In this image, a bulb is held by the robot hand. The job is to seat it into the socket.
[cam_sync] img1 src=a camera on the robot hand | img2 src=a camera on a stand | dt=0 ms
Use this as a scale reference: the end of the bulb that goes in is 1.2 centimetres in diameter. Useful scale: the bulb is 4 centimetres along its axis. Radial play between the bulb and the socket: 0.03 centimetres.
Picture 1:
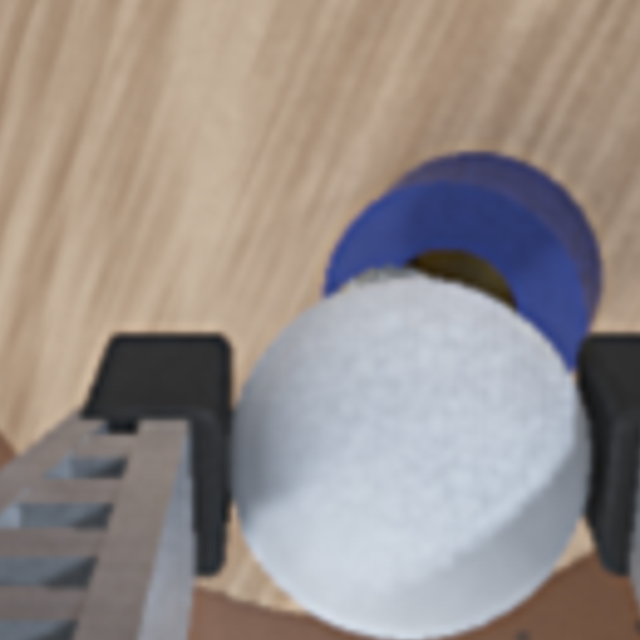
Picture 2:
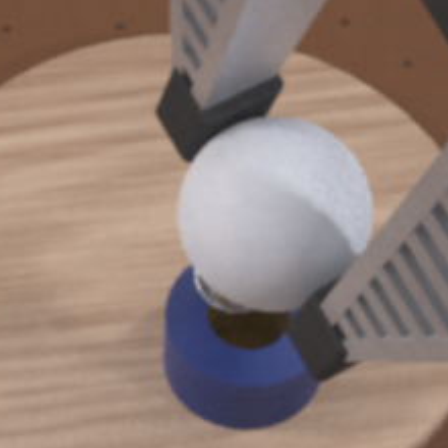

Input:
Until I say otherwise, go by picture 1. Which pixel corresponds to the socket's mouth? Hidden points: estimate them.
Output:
x=451, y=312
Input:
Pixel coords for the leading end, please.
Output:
x=390, y=325
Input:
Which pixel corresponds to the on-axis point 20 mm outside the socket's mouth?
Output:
x=394, y=392
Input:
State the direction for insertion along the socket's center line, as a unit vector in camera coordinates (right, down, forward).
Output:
[0.31, -0.36, 0.88]
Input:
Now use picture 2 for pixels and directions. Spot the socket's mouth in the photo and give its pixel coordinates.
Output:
x=248, y=314
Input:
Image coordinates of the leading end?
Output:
x=232, y=276
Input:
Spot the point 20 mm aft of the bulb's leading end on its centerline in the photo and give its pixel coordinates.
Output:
x=262, y=232
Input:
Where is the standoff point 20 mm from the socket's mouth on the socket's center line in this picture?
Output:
x=256, y=237
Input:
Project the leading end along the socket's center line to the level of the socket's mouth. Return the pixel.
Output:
x=230, y=293
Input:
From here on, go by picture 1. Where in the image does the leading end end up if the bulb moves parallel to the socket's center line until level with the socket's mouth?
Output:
x=403, y=309
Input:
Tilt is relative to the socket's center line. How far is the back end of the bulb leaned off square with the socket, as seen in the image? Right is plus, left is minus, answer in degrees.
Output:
18°
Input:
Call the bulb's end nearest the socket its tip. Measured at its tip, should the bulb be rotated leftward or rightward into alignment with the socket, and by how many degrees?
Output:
Rightward, 18°
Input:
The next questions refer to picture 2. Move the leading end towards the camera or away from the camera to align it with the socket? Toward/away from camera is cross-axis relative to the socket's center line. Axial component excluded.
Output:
Towards
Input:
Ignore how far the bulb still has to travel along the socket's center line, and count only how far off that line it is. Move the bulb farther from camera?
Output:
No
